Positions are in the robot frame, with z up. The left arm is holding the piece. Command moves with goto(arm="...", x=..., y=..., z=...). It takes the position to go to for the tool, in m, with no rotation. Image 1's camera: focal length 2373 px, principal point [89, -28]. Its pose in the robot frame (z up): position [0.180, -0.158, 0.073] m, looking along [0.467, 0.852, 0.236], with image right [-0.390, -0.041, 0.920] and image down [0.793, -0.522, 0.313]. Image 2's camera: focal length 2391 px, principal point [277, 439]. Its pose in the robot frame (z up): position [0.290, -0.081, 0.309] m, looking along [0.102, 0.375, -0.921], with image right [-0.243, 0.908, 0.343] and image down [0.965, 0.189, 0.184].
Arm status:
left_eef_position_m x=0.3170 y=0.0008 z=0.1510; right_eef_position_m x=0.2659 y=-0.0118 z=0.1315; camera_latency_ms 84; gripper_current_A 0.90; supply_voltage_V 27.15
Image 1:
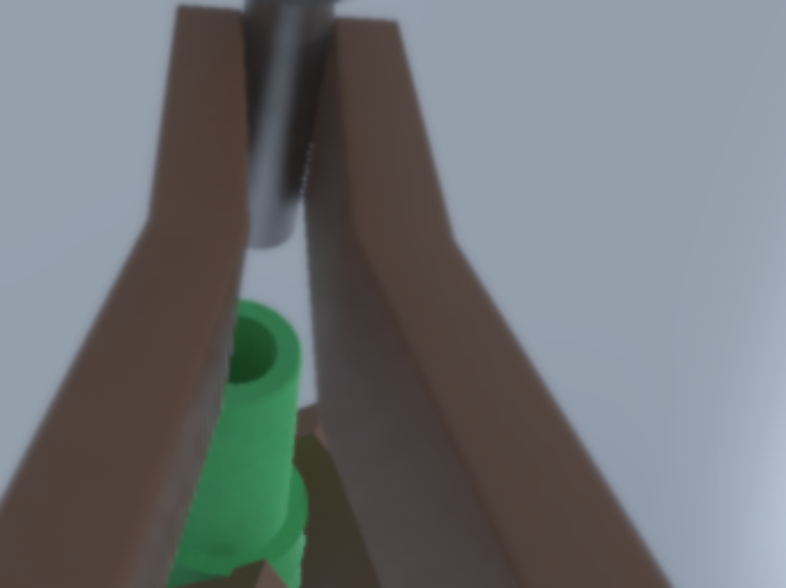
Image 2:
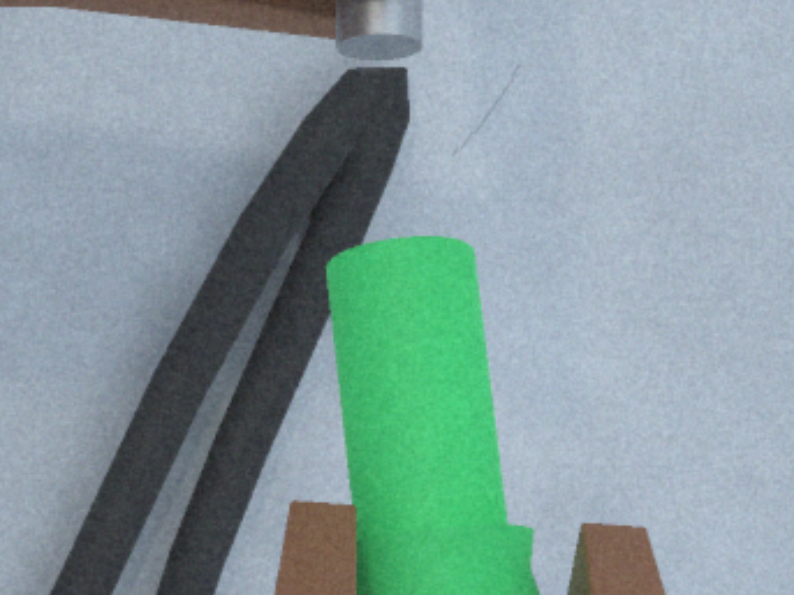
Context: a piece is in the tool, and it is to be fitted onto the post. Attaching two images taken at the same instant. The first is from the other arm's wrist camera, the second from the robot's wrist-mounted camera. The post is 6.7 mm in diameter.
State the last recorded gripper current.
0.90 A

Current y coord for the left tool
0.0008

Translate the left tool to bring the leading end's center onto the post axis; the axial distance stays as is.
goto(arm="left", x=0.3173, y=-0.0003, z=0.1506)
